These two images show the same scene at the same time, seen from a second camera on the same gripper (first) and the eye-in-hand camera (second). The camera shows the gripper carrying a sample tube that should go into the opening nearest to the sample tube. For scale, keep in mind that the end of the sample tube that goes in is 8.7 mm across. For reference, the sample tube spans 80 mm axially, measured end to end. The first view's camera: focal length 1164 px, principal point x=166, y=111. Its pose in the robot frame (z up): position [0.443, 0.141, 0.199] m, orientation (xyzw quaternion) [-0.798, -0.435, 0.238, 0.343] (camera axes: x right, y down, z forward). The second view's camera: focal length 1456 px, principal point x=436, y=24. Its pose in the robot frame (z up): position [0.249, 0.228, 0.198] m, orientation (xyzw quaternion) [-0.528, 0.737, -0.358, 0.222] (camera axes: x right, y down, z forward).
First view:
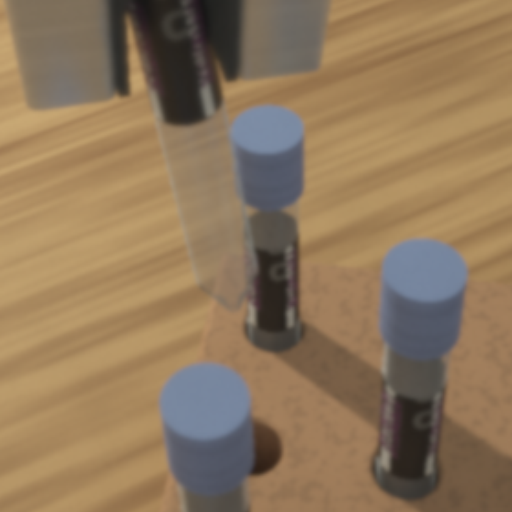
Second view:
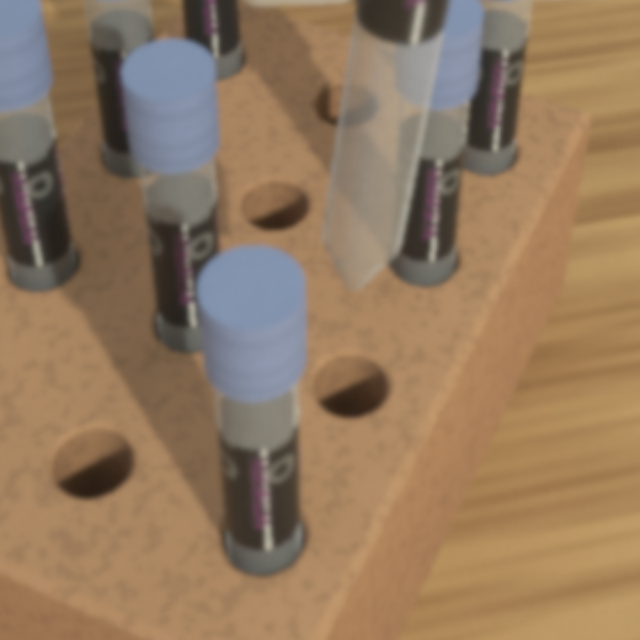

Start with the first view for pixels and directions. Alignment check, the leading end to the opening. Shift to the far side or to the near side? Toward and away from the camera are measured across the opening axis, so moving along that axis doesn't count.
Near side

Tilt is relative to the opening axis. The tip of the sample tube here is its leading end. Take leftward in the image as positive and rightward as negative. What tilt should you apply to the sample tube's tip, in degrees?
5.5°

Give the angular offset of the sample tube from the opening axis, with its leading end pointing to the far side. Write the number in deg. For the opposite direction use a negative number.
+1.3

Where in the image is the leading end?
x=233, y=306

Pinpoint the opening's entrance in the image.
x=251, y=446

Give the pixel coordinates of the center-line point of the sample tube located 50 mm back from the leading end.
x=172, y=34

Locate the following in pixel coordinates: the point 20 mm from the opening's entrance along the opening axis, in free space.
x=246, y=366

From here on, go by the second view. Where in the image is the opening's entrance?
x=350, y=383

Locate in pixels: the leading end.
x=353, y=283

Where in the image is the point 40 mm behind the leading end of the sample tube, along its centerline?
x=400, y=12

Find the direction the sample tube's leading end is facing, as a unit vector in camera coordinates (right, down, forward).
[-0.15, 0.76, 0.63]

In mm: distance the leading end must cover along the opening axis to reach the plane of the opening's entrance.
26.7 mm

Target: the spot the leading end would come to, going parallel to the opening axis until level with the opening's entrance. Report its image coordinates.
x=350, y=421

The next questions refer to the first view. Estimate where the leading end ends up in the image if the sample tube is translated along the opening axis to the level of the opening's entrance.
x=241, y=415

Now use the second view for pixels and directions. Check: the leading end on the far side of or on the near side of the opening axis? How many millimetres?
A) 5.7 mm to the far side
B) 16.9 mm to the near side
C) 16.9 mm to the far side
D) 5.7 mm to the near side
D

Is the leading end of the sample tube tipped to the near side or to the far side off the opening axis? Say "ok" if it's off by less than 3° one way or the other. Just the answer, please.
ok
